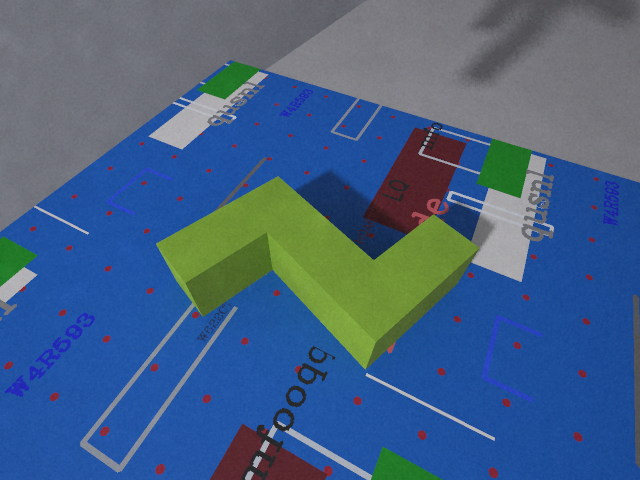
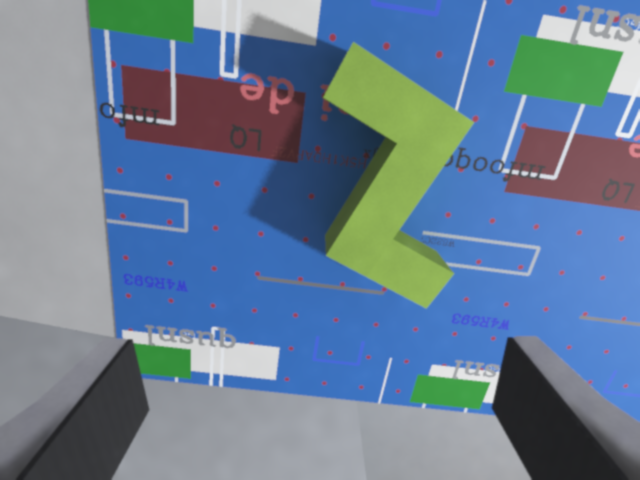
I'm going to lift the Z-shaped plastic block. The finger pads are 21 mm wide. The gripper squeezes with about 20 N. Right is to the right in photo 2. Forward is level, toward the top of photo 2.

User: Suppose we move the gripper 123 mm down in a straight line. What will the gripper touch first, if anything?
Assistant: The Z-shaped plastic block
